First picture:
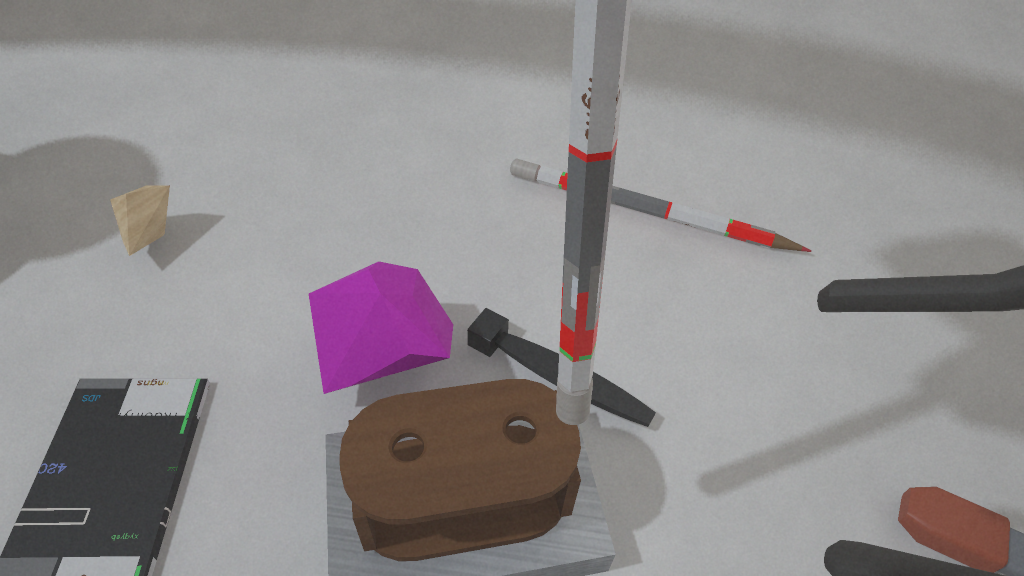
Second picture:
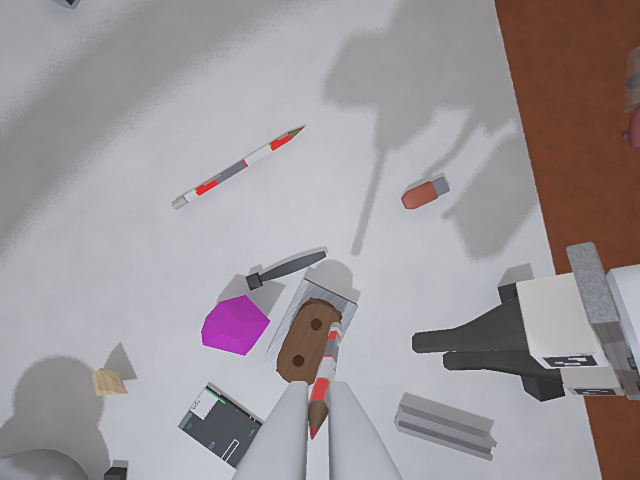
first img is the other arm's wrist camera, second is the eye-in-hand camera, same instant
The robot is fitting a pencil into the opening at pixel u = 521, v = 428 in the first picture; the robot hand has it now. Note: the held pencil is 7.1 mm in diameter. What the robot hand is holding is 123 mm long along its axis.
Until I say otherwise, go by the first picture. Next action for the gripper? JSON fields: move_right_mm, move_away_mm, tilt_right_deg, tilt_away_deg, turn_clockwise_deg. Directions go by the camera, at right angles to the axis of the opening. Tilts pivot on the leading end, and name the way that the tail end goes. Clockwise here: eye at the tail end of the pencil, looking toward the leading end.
{"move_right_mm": -11.0, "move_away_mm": 6.5, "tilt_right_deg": 4, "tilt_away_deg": -4, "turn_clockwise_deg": 0}
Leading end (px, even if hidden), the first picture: x=572, y=413
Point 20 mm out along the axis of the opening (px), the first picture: x=525, y=383
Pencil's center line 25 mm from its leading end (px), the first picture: x=578, y=336
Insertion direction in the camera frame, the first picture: [-0.04, 0.65, 0.76]
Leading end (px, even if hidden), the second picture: x=336, y=327
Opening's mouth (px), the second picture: x=316, y=324
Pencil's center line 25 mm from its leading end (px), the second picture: x=333, y=338
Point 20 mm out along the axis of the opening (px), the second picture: x=315, y=331
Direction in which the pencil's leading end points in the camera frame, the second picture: [0.10, 0.03, 0.99]
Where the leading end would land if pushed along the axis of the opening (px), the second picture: x=334, y=320
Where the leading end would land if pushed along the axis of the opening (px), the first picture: x=562, y=459
